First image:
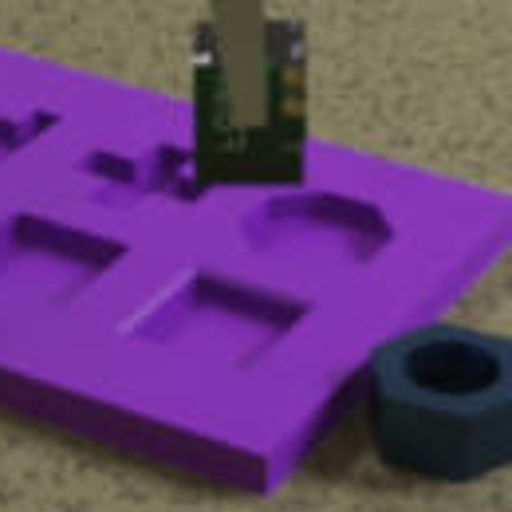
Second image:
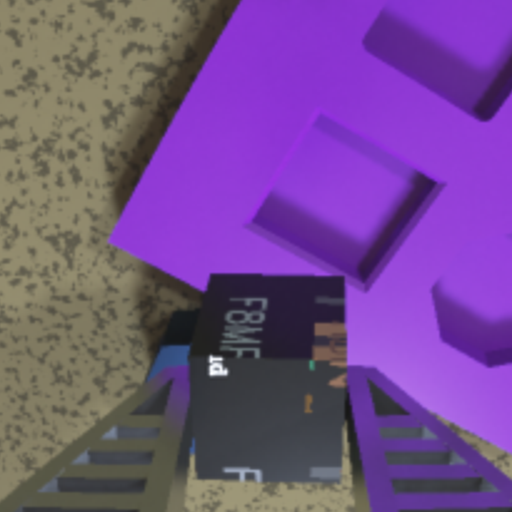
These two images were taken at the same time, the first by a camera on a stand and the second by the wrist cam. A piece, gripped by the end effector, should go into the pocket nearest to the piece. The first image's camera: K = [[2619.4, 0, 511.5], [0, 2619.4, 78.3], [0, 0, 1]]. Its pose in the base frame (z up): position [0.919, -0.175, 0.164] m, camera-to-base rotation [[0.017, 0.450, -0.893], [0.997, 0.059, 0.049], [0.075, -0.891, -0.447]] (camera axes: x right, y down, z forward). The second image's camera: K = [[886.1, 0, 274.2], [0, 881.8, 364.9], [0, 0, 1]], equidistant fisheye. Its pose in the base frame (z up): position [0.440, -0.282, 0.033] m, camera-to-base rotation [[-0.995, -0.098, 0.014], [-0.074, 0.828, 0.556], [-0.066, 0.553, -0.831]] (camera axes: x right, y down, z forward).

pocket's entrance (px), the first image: [218, 316]
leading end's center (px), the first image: [249, 160]
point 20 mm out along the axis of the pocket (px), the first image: [221, 237]
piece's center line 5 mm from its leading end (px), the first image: [249, 139]
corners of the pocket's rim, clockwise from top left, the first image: [125, 328], [195, 268], [310, 304], [243, 367]
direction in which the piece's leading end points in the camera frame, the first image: [-0.05, 0.90, 0.44]
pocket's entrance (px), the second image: [343, 204]
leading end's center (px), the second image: [277, 332]
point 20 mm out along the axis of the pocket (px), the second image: [343, 244]
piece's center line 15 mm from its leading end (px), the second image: [272, 379]
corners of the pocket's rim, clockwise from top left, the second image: [319, 114], [438, 184], [364, 286], [250, 224]
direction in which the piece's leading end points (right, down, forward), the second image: [0.06, -0.53, 0.85]
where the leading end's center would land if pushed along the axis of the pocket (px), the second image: [290, 225]
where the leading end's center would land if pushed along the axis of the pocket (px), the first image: [243, 344]
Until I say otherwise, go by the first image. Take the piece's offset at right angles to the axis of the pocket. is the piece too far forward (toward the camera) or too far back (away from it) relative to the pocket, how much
too far forward, 11 mm
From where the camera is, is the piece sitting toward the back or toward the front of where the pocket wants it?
front
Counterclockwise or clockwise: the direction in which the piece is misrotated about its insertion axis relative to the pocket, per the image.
counterclockwise
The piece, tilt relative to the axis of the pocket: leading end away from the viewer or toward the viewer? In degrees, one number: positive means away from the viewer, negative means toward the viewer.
-1
